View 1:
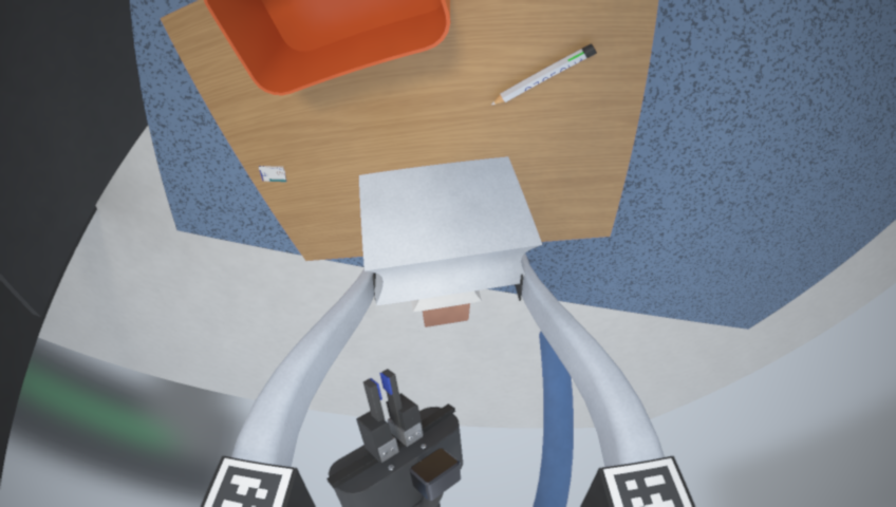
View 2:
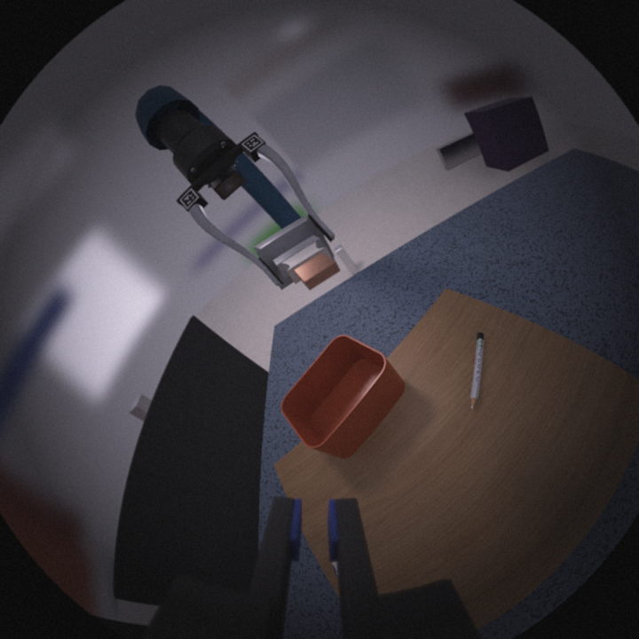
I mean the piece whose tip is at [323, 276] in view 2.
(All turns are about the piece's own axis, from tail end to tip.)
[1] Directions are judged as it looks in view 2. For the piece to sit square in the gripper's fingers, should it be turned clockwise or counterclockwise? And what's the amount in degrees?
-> Counterclockwise, 10.0°
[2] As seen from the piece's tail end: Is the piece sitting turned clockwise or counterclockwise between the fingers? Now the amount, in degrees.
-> Counterclockwise, 10.0°
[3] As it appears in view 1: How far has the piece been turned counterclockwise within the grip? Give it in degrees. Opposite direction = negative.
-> 10.0
